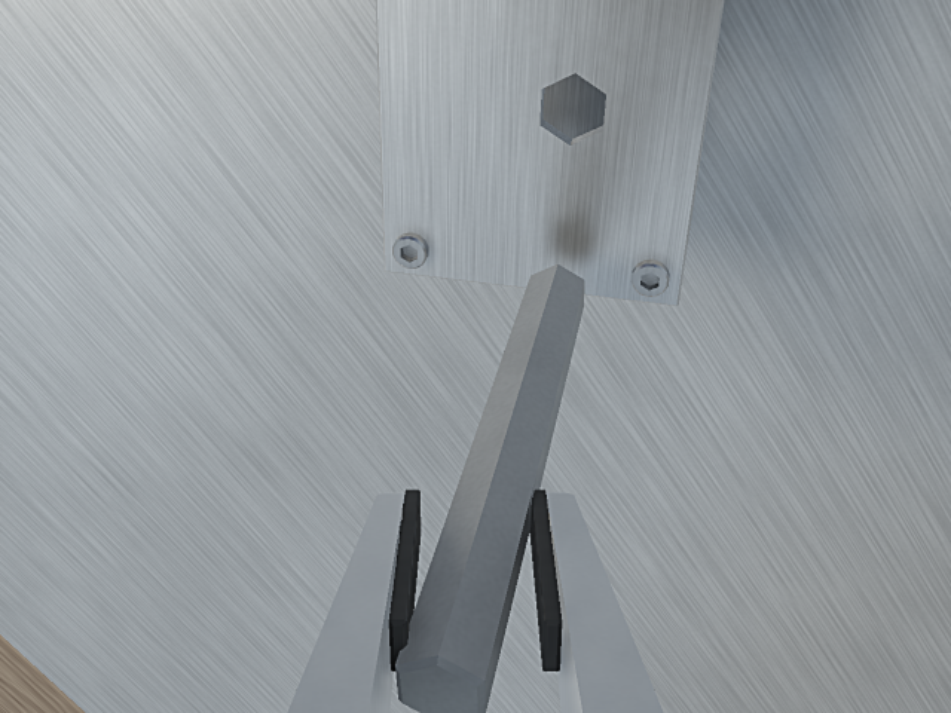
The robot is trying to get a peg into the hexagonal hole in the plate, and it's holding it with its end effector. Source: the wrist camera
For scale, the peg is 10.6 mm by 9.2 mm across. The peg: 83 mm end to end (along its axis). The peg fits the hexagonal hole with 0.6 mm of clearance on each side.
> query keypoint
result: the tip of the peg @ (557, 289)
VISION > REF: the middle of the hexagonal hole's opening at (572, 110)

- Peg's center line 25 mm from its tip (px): (533, 371)
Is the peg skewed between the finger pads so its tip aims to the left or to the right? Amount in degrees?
12° right
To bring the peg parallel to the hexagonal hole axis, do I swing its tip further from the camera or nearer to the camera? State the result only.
Further
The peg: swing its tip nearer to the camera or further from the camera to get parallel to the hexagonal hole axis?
Further
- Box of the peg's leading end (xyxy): [534, 267, 581, 311]
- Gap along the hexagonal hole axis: 9.7 mm
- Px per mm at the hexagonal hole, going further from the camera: 6.0
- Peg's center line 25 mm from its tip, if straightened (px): (534, 367)
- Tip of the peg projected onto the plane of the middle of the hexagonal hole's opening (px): (565, 264)
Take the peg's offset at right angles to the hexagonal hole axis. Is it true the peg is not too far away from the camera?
No
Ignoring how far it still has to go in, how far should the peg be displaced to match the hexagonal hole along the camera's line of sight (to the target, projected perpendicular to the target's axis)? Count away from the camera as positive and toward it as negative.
-27.0 mm
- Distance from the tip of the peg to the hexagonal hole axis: 28.0 mm
